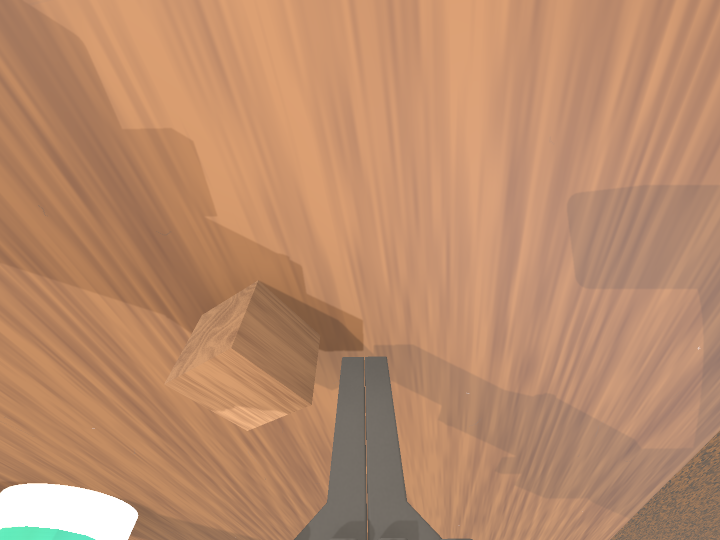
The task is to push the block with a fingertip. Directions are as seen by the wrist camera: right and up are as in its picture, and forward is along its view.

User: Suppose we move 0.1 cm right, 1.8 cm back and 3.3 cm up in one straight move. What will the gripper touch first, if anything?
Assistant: Nothing

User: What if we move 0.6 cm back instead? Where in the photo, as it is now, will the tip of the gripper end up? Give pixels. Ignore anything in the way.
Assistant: [364, 377]
